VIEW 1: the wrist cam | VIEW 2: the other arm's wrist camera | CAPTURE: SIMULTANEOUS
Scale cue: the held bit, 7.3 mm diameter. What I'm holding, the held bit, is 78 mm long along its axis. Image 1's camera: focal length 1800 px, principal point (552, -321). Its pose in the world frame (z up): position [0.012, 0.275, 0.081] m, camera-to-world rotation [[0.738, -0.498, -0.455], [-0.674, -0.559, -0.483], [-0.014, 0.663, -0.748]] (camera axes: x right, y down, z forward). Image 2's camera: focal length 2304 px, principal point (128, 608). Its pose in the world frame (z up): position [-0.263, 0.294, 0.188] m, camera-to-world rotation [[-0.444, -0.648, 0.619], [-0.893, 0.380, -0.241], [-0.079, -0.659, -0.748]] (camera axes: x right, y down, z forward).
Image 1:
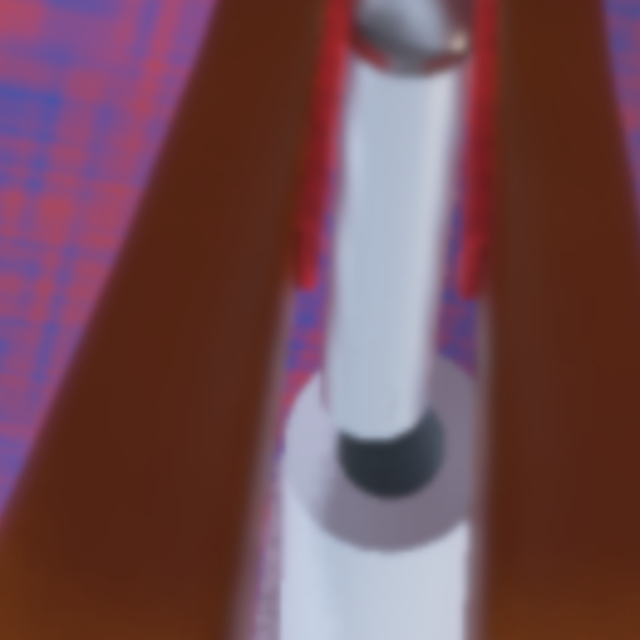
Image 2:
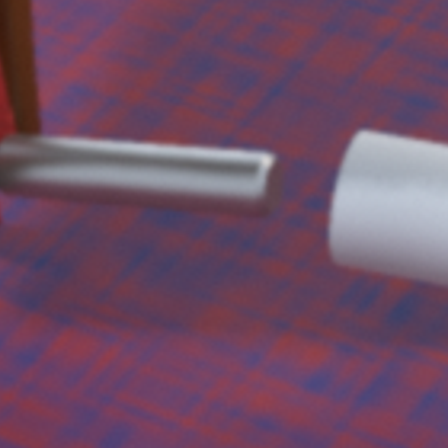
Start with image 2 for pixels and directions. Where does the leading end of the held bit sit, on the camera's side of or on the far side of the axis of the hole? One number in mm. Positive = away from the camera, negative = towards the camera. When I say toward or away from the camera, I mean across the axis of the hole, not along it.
-1.7
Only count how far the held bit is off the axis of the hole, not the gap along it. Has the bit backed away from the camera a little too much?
No
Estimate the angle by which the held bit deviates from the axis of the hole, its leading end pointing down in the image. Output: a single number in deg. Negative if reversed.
-6
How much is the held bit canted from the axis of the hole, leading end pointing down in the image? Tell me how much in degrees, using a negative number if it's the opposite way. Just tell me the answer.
-6
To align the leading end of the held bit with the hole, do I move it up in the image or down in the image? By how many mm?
0.3 mm up
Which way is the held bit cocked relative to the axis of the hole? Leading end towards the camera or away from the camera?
Towards
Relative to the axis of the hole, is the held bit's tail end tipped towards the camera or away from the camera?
Away
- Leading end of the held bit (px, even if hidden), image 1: (374, 396)
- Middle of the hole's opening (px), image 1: (391, 444)
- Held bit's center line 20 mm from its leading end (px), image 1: (393, 198)
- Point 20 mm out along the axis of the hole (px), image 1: (406, 299)
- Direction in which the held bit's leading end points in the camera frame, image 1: [-0.12, 0.83, 0.55]
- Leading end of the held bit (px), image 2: (274, 186)
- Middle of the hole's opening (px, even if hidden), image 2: (351, 198)
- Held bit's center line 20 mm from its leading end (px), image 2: (116, 173)
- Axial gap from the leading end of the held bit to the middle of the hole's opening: 8.7 mm
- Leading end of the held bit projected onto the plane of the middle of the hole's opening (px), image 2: (346, 199)
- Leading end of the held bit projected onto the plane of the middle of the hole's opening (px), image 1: (368, 455)
